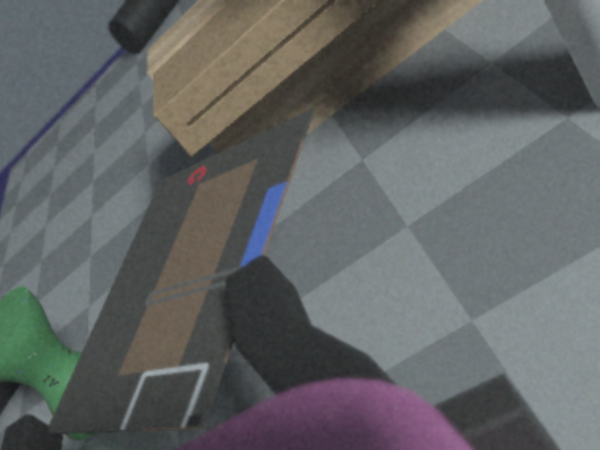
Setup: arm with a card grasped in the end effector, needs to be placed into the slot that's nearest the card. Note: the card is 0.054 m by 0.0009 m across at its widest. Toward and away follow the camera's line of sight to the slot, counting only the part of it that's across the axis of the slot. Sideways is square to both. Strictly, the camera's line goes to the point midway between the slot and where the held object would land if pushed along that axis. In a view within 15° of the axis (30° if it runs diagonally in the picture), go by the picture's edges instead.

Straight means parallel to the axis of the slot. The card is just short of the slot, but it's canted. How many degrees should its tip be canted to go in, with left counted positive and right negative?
+25°

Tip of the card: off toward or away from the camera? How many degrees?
Toward, 12°

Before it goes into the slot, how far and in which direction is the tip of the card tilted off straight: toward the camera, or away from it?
12° toward the camera

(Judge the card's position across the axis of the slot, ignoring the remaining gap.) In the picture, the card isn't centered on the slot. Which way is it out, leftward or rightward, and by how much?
Leftward, 13 mm

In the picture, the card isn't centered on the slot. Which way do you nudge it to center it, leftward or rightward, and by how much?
Rightward, 13 mm

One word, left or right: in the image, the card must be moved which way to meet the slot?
right

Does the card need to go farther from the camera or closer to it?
Closer to the camera, by 5 mm.

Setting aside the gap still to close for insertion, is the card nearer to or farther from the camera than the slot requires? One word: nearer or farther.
farther
